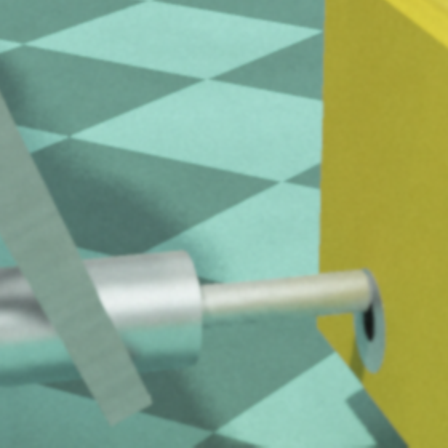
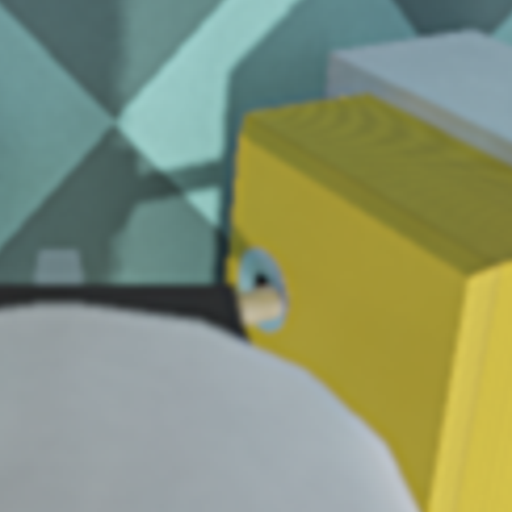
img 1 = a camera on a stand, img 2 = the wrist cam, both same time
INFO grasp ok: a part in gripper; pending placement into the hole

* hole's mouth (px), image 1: [369, 320]
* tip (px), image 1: [368, 290]
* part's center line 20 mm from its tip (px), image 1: [166, 310]
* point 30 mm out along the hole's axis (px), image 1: [62, 351]
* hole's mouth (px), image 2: [262, 289]
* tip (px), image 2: [276, 300]
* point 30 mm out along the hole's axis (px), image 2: [33, 342]
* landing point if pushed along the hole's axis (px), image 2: [277, 300]
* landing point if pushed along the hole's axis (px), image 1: [369, 290]
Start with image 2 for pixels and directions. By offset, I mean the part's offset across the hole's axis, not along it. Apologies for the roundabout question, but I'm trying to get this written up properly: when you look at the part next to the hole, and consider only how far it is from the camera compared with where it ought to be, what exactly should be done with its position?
Move it farther from the camera
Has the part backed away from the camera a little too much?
No
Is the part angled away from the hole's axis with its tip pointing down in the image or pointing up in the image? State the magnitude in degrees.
0°
